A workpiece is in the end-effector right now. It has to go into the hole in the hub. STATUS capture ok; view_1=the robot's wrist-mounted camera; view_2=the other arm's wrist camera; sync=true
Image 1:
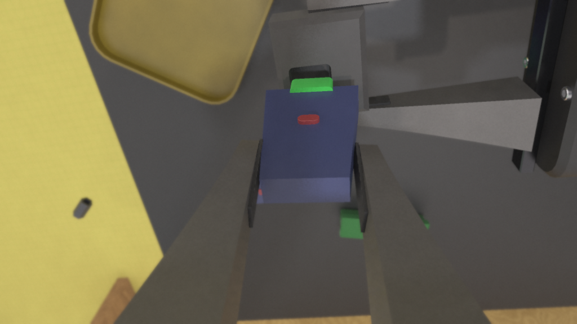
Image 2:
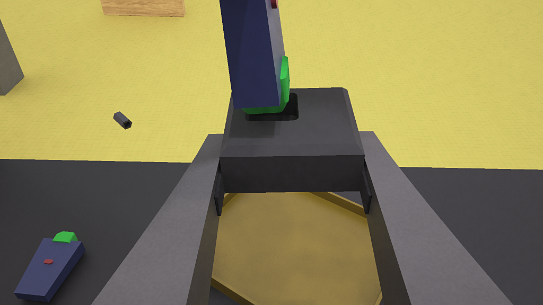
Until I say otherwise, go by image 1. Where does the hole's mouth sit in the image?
(311, 85)

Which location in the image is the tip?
(313, 91)

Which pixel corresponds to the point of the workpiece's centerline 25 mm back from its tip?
(310, 125)

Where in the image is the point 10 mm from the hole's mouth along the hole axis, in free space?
(310, 96)

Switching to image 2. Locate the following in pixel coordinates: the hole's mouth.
(272, 106)

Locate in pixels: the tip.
(265, 103)

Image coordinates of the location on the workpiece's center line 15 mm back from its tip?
(259, 58)

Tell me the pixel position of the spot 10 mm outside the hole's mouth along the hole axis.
(270, 77)

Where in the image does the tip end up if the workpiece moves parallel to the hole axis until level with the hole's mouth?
(265, 107)

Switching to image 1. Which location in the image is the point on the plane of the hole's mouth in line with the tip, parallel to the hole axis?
(313, 90)

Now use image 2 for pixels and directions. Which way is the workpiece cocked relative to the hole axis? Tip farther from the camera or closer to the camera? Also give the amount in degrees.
2° closer

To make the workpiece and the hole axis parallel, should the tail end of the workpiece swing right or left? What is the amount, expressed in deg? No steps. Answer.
4° right

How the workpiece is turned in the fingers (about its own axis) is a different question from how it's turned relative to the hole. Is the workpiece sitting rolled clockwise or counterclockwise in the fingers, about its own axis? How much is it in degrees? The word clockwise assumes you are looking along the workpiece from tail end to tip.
7° counterclockwise

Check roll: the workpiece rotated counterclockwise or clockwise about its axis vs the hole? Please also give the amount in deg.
3° clockwise

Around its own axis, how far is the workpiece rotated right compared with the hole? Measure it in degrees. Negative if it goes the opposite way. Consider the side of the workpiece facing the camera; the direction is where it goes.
-3

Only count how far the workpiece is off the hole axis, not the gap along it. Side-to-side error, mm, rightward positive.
-1.9 mm

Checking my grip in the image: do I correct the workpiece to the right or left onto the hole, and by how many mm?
Right, 1.9 mm

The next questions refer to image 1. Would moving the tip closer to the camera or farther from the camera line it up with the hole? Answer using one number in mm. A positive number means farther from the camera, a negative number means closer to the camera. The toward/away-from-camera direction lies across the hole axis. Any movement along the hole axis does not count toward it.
-1.7

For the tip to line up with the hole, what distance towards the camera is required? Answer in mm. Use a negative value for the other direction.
+1.7

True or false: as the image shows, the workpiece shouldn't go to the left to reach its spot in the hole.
False

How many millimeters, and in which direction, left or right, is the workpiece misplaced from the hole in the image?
1.0 mm, right
